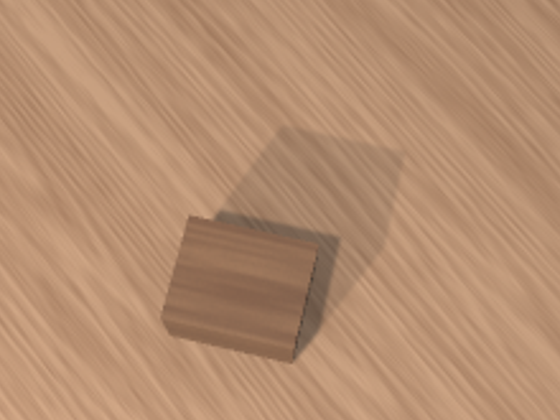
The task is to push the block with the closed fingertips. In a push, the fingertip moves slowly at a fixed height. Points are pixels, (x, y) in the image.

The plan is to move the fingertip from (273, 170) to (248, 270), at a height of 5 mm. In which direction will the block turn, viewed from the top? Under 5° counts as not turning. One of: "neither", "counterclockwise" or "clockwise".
neither
